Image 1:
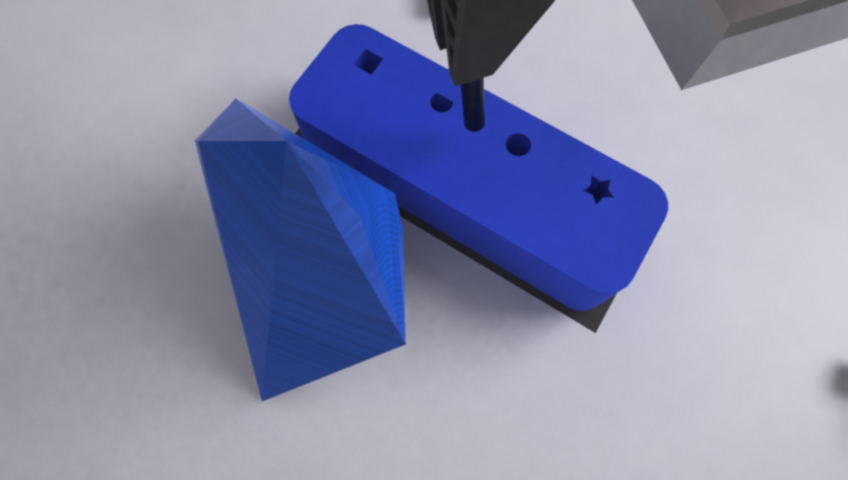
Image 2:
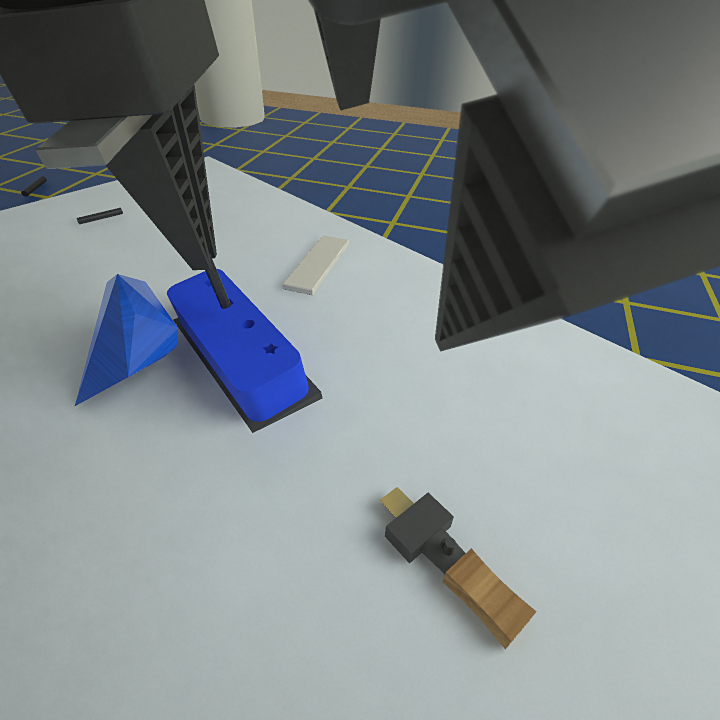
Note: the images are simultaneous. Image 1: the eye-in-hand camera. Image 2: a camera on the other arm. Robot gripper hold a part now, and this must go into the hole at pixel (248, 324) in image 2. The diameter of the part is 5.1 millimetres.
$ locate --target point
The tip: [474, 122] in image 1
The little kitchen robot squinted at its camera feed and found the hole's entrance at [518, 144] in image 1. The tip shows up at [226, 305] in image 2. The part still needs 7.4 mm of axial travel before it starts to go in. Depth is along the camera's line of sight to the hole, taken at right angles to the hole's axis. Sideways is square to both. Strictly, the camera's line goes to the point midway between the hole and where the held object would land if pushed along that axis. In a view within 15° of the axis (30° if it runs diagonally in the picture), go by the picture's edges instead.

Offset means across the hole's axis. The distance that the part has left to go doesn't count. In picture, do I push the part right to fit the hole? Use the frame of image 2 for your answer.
Yes
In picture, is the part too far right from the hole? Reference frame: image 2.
No
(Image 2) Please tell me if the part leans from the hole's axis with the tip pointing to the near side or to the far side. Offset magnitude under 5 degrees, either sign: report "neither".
near side
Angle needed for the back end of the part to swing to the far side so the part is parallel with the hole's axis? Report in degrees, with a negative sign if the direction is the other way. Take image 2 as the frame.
-8
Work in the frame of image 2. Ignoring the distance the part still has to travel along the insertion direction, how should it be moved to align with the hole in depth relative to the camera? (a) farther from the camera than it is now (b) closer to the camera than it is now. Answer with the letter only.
b
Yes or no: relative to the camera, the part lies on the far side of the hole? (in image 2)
Yes
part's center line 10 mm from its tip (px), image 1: [473, 97]
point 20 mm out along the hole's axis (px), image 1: [533, 102]
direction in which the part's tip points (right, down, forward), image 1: [0.11, 0.38, 0.92]
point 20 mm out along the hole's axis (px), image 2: [236, 292]
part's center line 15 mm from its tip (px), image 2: [214, 279]
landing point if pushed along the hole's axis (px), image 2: [230, 317]
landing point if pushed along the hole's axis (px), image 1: [471, 137]
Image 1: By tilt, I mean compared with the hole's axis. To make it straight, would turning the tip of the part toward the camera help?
No
